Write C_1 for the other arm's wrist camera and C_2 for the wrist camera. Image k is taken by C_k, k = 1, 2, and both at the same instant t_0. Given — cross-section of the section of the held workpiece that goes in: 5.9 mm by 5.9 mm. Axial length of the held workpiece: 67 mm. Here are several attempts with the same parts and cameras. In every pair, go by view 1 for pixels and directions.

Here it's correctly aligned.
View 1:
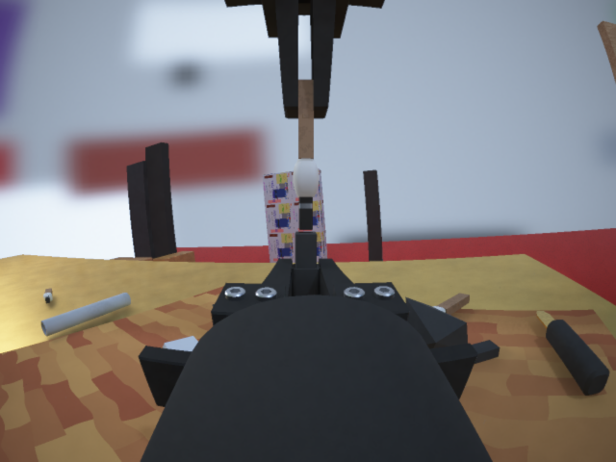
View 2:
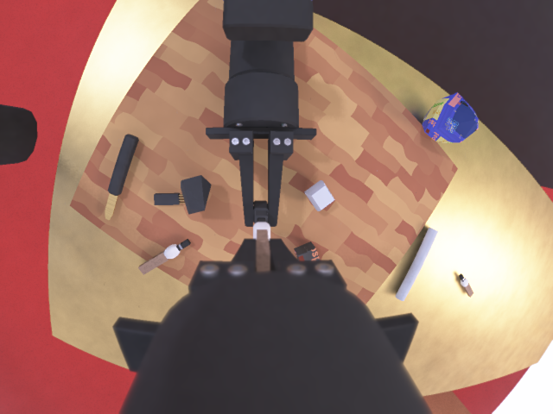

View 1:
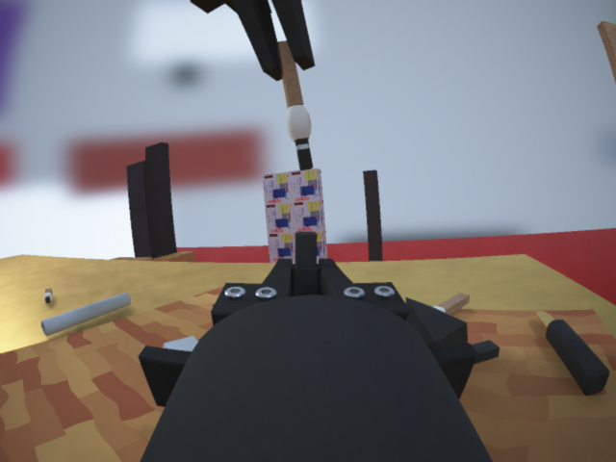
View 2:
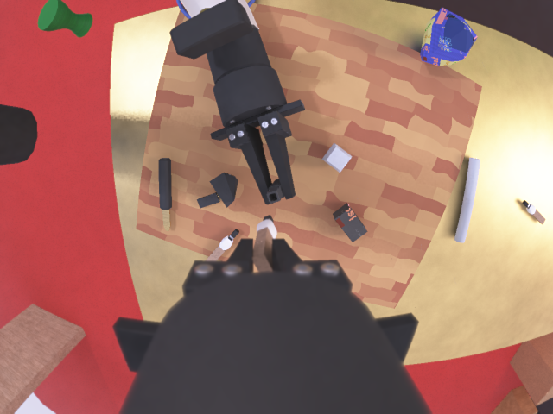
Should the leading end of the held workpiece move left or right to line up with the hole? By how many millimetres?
left, 0.3 mm
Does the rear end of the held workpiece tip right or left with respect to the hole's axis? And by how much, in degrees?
left, 10°
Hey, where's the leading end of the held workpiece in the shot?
[306, 169]
